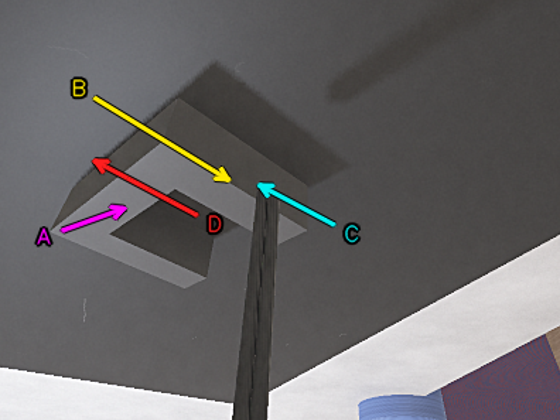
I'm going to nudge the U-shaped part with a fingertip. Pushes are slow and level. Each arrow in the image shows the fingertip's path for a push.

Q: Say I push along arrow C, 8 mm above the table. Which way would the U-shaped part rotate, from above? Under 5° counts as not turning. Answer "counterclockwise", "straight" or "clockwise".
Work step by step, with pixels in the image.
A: The push goes from [333, 224] to [260, 185].
In the image, it goes mostly left.
The center of mass is at [169, 201]. Projected to the push's height, it's at [171, 195].
The push's line passes above the center of mass.
Pushing left, above the center of mass, turns it counterclockwise.
Answer: counterclockwise
